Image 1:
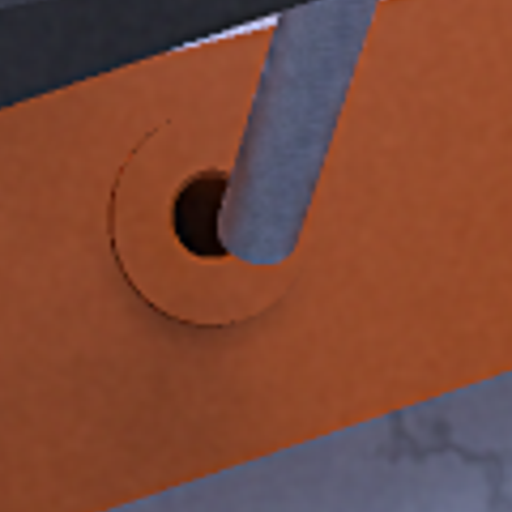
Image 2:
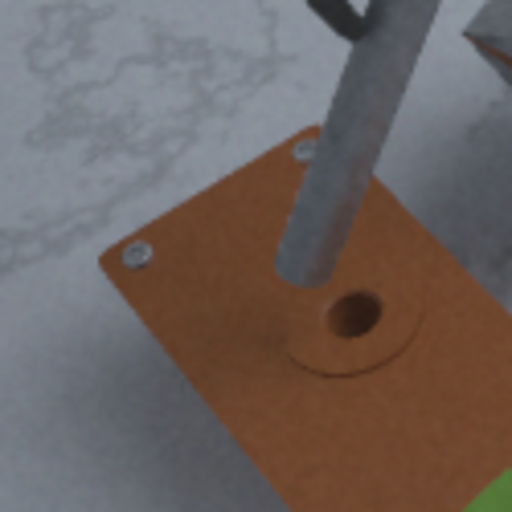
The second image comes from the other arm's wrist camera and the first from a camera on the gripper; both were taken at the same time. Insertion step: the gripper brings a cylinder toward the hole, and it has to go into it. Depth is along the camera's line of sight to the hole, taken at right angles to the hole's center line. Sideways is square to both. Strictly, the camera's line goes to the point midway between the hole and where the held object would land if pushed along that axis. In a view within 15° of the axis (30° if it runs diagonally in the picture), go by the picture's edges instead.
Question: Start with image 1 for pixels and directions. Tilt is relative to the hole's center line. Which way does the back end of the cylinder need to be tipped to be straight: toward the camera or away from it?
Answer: The back end needs to be tipped toward the camera.
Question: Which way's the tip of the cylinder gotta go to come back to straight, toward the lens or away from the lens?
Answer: Away
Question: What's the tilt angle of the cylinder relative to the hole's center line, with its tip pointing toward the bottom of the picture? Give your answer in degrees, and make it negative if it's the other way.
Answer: 33
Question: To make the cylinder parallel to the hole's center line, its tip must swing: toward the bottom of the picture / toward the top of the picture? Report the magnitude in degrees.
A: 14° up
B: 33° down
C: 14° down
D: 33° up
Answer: D
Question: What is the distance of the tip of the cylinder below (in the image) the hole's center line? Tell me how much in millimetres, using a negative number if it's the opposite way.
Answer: 2.6
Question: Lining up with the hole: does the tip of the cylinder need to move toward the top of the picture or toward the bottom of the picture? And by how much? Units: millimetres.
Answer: 2.6 mm up
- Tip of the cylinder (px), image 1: [257, 230]
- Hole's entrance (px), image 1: [213, 216]
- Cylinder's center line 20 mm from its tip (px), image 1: [302, 88]
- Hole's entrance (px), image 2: [351, 313]
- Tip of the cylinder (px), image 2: [302, 268]
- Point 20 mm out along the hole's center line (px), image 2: [308, 238]
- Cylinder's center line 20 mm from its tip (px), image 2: [342, 165]
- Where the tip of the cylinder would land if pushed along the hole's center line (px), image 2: [335, 321]
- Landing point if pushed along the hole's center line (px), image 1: [216, 243]
